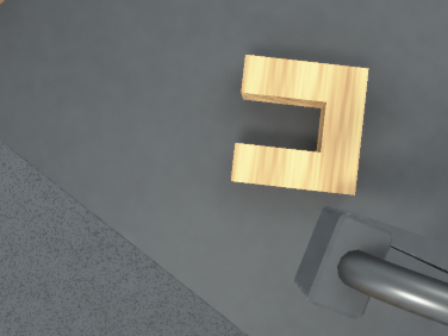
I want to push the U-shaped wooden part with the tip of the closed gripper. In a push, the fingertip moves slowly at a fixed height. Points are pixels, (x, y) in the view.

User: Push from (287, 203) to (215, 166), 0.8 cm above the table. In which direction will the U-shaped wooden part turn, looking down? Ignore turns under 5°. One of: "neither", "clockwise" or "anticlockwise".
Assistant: clockwise
